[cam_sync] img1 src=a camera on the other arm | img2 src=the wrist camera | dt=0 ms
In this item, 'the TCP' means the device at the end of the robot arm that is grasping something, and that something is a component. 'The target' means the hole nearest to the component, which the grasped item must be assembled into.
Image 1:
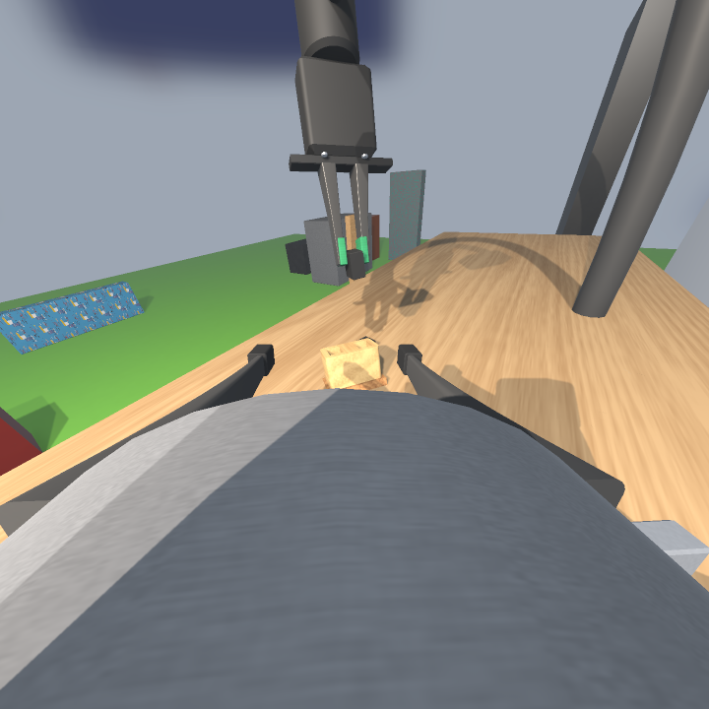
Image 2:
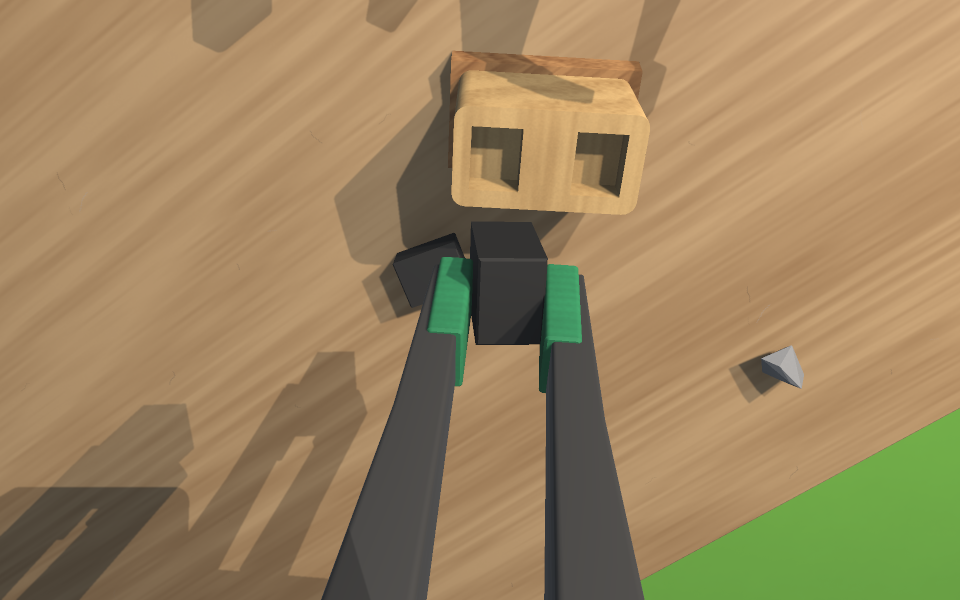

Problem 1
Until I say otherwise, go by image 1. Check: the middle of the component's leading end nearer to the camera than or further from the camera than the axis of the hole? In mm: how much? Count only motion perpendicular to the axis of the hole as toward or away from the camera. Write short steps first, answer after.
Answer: Image 1: leading end at [356, 276], hole at [362, 344]
Image 2: leading end at [499, 260], hole at [495, 160]
Let g be the gap along the axis, d the offset away from image 1's camera, and s the offset to the right in image 1
s ≈ 1.4 mm
In image 1 it looks 63.2 mm out along the axis: 0.94 g + 0.33 d = 63.2
In image 2 it looks 21.1 mm out along the axis: 0.38 g + 0.86 d - 0.35 s = 21.1
Solving: g = 69.1 mm, d = -5.4 mm
=> 5.4 mm nearer

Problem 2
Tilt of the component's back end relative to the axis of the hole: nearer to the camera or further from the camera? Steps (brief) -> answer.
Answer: If it were straight, the component would be seen about 85° from end-on
It's seen about 75° from end-on
Its back end leans 85 - 75 = 10° nearer to the camera, so its leading end points further from the camera
=> Nearer
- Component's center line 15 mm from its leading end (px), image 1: [353, 260]
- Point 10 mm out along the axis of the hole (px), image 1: [361, 335]
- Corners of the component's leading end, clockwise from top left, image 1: [347, 276], [358, 273], [365, 277], [353, 280]
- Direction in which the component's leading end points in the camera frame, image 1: [0.14, 0.84, 0.53]
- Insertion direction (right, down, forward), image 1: [0.13, 0.92, 0.37]
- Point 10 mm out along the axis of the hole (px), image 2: [495, 173]
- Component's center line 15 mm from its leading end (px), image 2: [506, 287]
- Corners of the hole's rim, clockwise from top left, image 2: [471, 126], [523, 129], [518, 192], [468, 189]
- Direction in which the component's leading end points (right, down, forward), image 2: [-0.07, -0.40, 0.92]
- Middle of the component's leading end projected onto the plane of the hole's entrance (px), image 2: [497, 143]
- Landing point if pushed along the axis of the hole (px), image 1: [364, 345]

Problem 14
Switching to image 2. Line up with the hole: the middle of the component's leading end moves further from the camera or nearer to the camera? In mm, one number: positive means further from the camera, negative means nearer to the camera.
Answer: 5.2

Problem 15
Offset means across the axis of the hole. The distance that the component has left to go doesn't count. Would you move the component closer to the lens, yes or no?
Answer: No
